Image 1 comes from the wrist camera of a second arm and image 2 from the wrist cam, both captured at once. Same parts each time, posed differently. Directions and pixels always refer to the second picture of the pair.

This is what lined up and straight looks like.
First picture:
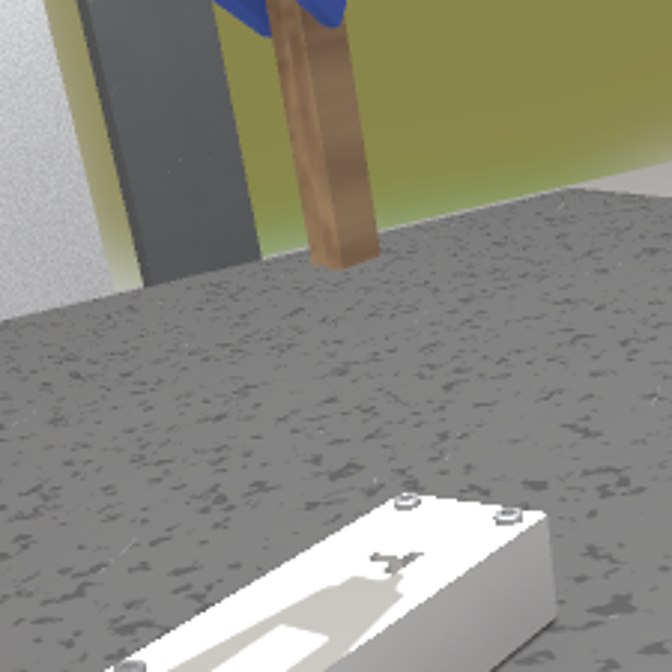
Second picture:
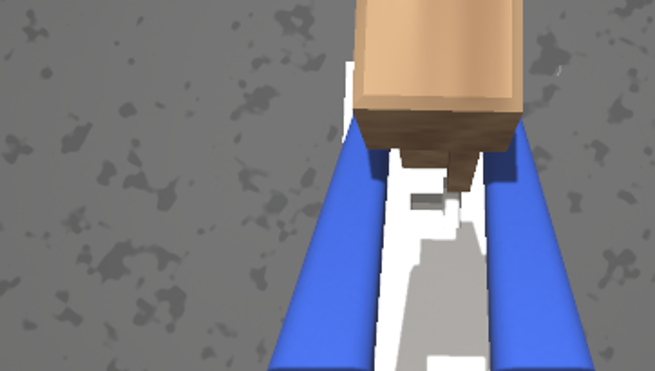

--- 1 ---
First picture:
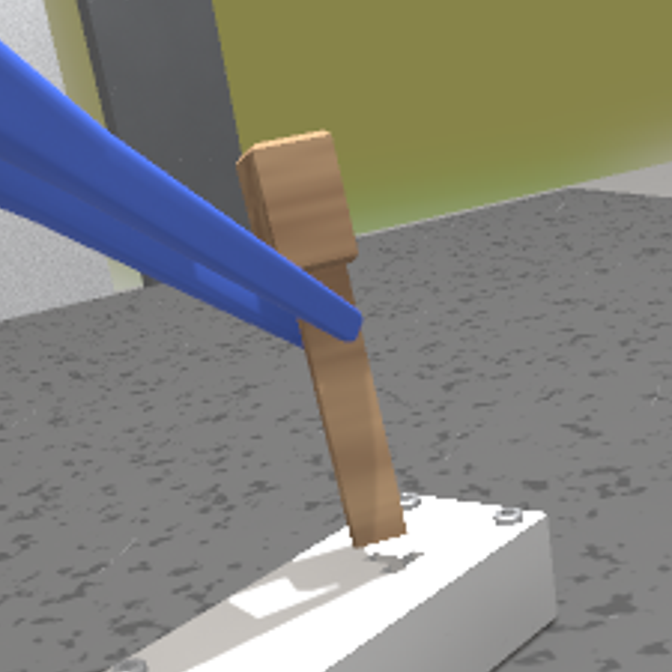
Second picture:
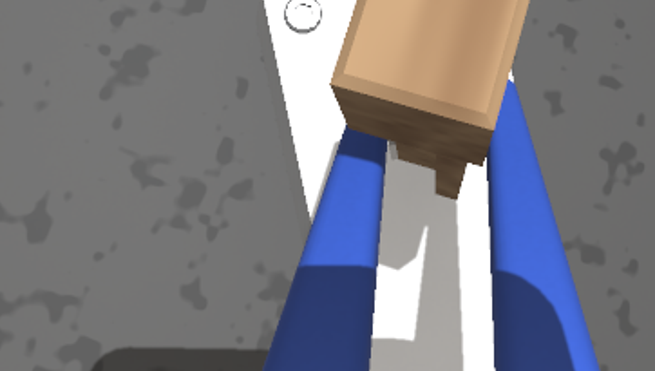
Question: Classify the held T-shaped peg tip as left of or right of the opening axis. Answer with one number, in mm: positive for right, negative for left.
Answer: 0.8
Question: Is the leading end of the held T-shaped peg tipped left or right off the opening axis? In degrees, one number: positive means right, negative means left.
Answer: 12
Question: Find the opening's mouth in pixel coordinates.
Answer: [421, 142]

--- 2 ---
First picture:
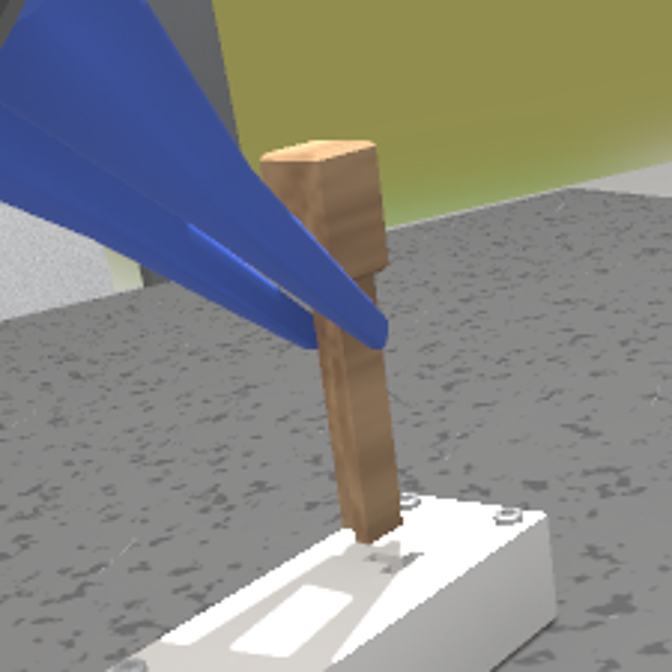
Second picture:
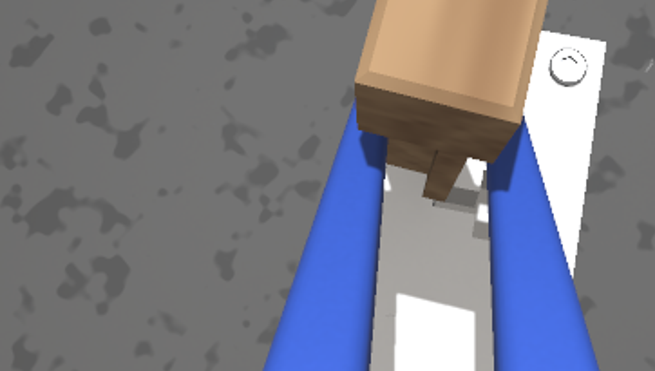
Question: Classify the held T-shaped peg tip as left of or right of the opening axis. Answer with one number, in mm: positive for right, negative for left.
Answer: -7.4
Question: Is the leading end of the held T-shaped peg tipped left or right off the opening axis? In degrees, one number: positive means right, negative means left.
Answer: -3
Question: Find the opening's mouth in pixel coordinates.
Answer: [467, 201]

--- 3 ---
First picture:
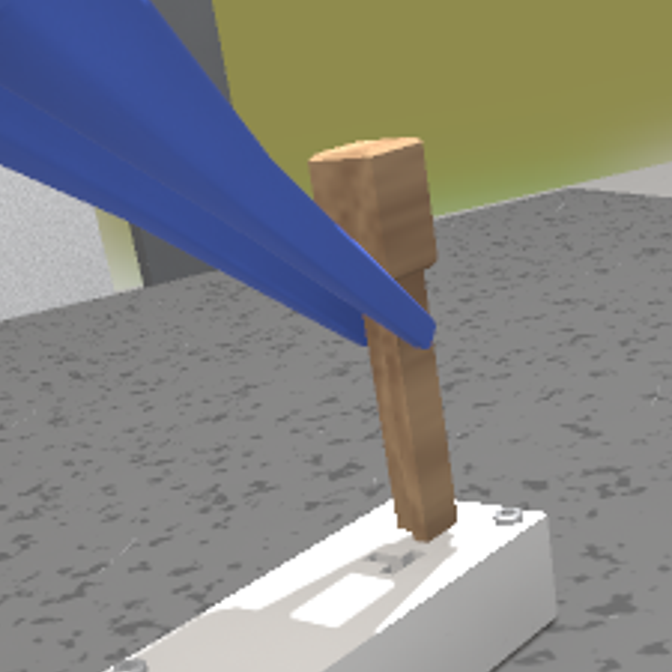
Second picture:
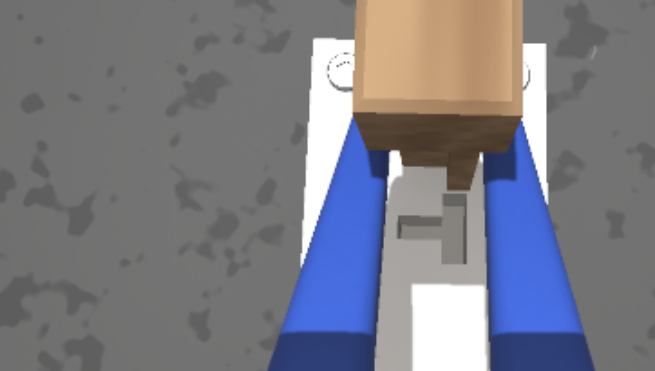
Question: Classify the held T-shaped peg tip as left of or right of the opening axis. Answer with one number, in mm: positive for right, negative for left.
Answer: 0.7
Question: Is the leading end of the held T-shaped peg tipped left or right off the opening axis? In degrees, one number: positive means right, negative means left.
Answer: 0
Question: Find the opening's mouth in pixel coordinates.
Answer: [432, 228]
